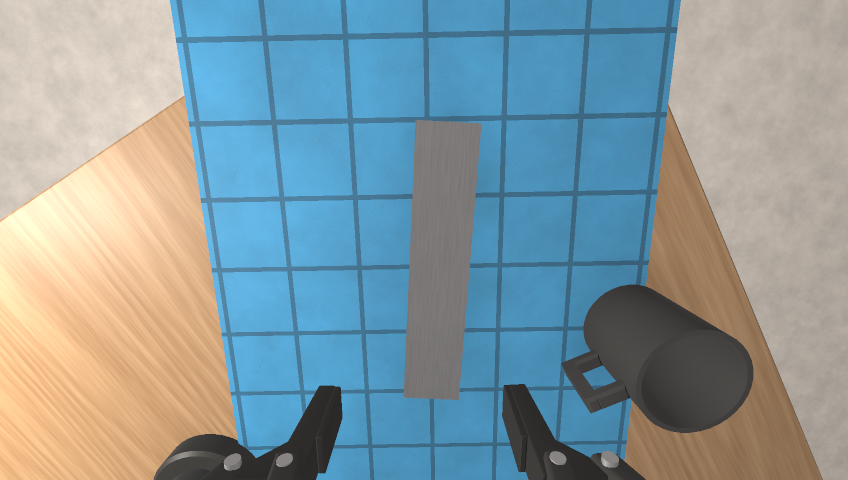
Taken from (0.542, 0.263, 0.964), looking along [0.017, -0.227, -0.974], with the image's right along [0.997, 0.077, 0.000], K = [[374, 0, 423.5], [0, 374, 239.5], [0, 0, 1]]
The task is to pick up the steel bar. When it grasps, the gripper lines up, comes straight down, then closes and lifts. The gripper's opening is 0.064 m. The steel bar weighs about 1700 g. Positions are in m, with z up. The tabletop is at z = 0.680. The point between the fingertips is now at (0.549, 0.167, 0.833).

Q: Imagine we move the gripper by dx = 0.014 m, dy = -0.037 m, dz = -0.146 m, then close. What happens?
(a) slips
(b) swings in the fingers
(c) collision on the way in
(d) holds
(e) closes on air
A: b
